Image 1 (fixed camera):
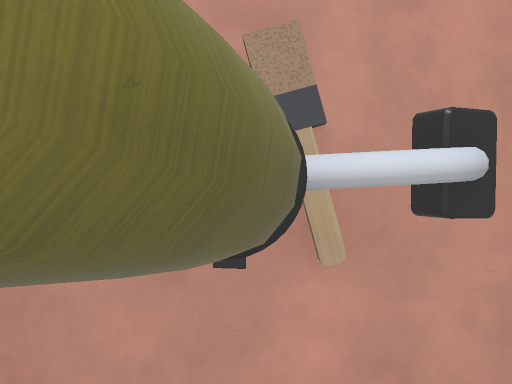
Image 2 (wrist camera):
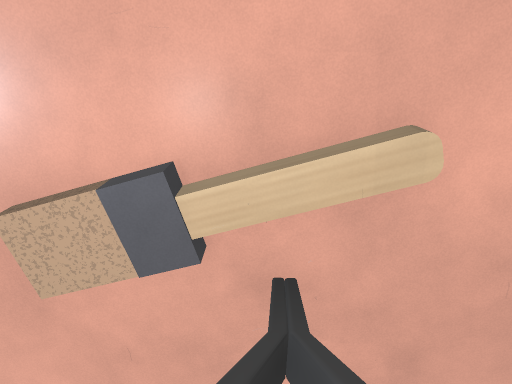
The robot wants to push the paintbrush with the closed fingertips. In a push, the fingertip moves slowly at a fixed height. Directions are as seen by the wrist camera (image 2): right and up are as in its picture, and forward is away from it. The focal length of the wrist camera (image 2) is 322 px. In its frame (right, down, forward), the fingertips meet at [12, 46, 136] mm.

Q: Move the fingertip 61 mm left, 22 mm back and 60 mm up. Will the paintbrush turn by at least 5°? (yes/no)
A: yes

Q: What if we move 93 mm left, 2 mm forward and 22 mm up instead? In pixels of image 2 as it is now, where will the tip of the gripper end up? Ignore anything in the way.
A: [65, 247]

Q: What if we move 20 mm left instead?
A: [235, 300]

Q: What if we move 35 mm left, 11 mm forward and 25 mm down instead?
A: [205, 346]
